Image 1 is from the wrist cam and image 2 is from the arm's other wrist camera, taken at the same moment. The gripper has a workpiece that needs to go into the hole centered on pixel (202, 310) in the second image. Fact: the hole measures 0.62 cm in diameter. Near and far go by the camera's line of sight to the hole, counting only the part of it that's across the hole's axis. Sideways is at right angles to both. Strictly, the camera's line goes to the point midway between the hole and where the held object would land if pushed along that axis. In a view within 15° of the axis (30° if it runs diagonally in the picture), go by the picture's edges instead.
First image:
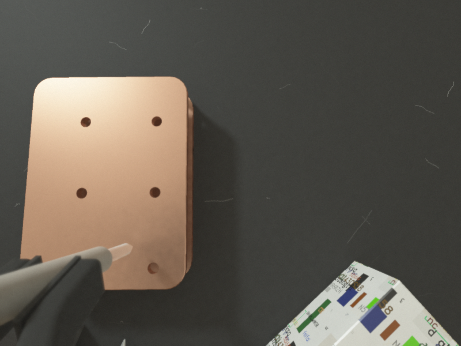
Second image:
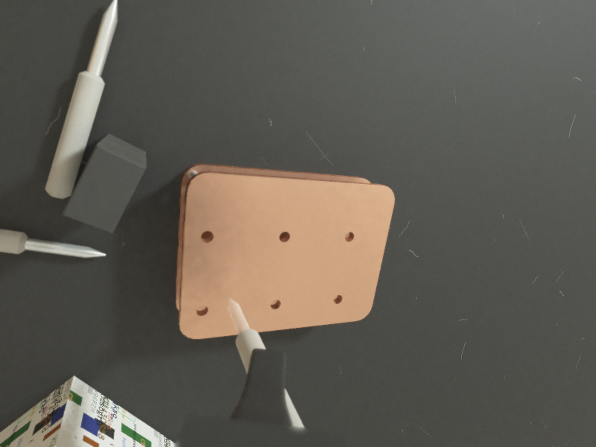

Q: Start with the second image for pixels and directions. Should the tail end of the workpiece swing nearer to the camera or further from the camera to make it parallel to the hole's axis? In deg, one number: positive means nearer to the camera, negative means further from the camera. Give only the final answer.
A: 0
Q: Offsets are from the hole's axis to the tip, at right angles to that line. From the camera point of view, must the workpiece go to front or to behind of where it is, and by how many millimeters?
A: To behind, 4.5 mm
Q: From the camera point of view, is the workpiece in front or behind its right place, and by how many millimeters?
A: In front, 4.5 mm
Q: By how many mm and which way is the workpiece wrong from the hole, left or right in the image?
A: 15.1 mm right
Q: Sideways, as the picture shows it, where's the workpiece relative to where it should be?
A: Too far right
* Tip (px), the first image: [131, 246]
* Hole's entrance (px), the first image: [153, 268]
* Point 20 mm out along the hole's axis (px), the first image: [141, 277]
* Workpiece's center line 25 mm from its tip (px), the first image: [111, 255]
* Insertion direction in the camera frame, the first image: [0.00, 0.13, 0.99]
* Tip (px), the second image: [229, 299]
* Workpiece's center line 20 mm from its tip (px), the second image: [239, 320]
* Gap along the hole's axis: 6.8 mm
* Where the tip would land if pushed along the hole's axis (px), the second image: [227, 292]
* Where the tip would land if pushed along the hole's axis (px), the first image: [136, 244]
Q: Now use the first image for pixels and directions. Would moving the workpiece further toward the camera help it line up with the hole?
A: Yes
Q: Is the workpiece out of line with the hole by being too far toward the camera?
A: No
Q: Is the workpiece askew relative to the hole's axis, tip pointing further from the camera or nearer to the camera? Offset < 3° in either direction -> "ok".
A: ok
